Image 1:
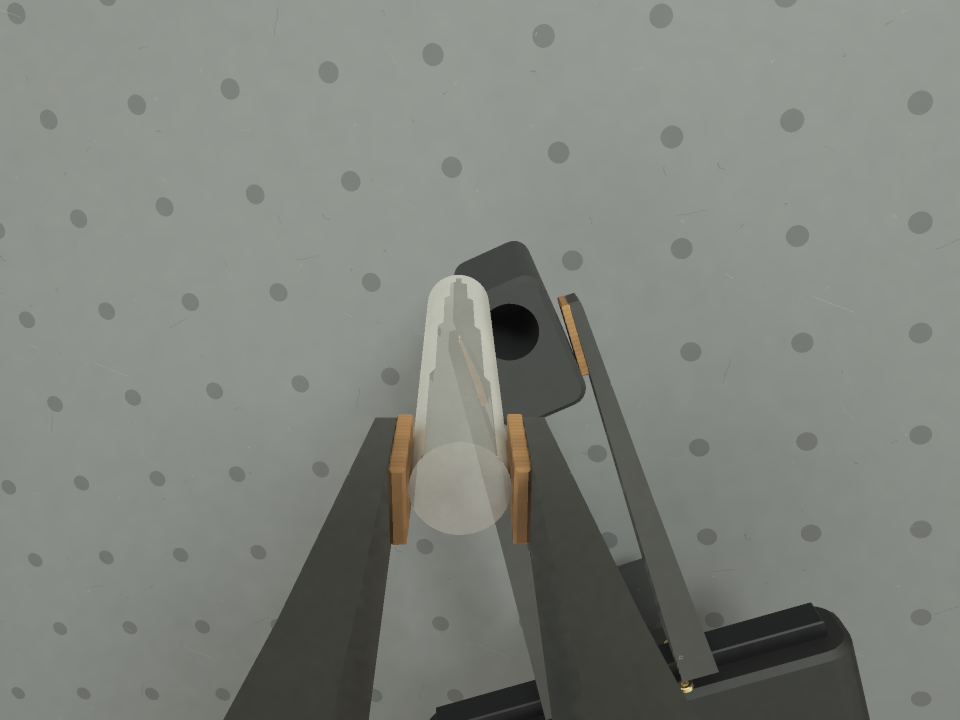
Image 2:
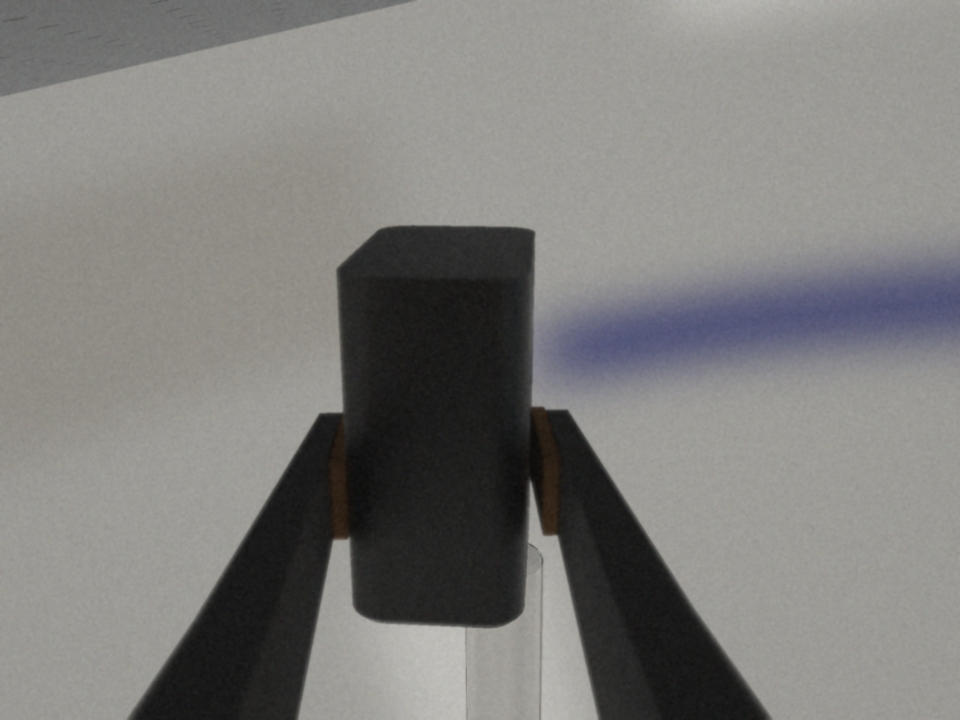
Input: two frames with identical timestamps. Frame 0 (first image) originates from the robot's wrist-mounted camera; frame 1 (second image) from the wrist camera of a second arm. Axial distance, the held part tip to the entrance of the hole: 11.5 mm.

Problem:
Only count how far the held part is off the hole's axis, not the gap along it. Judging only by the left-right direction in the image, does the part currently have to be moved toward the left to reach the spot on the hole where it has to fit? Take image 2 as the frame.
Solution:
Yes
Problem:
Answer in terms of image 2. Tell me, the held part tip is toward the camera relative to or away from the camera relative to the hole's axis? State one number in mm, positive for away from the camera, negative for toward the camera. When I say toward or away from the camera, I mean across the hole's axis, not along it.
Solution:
15
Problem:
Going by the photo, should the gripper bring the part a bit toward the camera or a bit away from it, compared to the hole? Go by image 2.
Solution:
A bit toward the camera, 15 mm.
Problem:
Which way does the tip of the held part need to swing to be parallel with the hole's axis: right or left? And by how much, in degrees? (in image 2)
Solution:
0°
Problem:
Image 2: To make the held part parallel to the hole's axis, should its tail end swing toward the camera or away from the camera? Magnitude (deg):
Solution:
Away, 2°
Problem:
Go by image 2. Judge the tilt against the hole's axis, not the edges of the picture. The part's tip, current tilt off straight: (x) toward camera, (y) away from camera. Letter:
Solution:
y
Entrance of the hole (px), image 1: [509, 332]
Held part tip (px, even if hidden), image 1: [458, 303]
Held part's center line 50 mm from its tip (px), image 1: [459, 373]
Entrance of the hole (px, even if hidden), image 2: [454, 539]
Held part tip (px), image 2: [503, 554]
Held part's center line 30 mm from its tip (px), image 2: [503, 690]
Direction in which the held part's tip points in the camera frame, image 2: [-0.01, -0.96, -0.28]
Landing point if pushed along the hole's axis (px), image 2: [504, 499]
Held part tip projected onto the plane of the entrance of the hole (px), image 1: [458, 292]
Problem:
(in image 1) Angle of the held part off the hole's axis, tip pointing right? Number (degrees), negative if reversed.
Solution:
0
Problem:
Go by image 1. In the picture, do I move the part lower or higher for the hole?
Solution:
Move it lower in the picture.
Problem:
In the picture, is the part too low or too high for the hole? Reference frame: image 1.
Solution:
It's too high in the picture.
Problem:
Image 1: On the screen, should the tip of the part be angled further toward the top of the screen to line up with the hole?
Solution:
No
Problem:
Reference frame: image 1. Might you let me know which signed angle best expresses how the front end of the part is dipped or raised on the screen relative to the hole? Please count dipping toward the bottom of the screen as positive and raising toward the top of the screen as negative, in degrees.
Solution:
-2°
